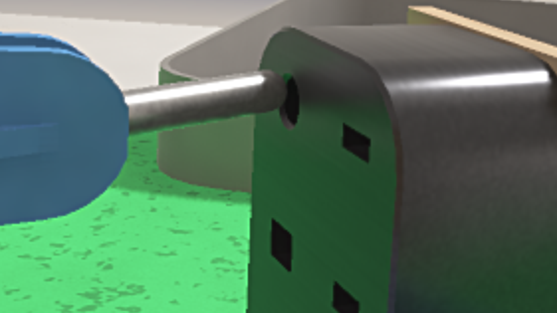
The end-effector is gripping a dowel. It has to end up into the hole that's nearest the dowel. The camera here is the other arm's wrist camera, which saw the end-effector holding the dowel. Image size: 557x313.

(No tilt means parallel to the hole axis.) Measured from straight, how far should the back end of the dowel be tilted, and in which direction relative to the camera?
17°, away from the camera
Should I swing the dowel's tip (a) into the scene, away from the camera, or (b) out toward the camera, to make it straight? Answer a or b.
b
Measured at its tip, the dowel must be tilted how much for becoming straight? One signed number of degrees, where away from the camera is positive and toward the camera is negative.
-17°
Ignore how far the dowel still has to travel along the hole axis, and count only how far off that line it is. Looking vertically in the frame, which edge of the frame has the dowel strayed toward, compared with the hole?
The top edge
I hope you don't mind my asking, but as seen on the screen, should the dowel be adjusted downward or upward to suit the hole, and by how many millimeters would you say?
Downward, 1.8 mm
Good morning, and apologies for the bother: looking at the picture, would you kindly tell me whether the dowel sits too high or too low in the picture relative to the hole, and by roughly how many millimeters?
Too high, by 1.8 mm
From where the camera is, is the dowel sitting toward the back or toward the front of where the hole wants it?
back
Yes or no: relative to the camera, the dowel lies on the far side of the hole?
Yes
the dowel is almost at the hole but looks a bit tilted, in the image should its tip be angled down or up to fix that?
its tip should be angled down.
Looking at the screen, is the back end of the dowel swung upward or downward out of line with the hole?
downward
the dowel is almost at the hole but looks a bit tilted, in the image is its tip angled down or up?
its tip is angled up.
